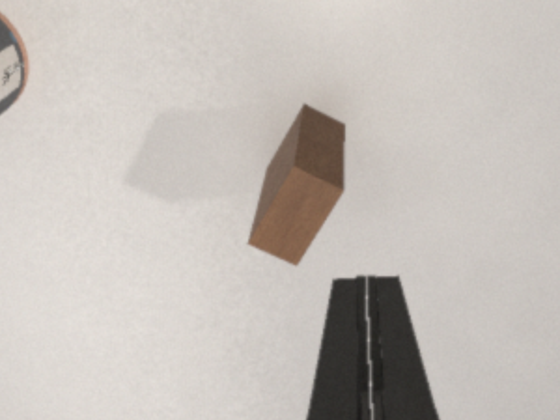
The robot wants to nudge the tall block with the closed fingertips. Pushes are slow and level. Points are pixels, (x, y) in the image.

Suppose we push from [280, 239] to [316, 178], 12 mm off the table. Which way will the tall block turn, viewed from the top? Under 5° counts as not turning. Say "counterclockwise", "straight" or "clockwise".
counterclockwise
